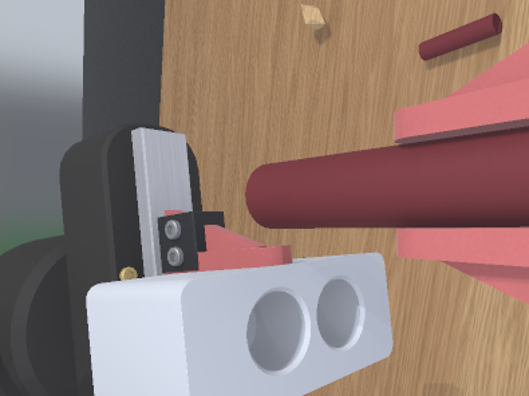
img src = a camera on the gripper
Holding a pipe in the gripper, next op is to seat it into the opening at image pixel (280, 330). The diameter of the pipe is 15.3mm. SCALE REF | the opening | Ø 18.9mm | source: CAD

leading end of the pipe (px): [271, 196]
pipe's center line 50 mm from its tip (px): [468, 181]
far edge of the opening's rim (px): [308, 324]
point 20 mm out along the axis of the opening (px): [345, 334]
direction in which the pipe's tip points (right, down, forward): [-0.75, 0.01, 0.67]
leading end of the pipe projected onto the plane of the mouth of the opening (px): [264, 197]
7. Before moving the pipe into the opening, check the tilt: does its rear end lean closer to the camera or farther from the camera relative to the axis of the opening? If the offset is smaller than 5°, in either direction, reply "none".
none
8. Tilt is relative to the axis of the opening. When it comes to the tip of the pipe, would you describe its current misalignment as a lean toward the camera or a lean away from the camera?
Away
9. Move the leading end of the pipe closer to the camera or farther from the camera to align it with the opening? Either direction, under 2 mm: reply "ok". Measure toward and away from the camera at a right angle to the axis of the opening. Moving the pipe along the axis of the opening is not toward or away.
farther
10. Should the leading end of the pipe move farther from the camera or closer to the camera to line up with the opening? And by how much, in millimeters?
farther, 2.7 mm
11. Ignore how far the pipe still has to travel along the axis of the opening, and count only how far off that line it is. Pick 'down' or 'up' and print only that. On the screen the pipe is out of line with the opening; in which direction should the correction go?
down
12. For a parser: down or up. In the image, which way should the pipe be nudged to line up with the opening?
down
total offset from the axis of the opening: 32.1 mm
